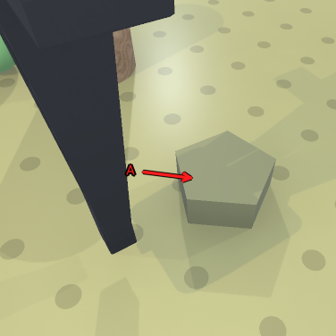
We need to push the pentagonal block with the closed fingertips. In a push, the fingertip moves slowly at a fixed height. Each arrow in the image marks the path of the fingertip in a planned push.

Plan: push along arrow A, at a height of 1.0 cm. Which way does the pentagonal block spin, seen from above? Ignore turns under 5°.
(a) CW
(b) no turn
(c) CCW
b
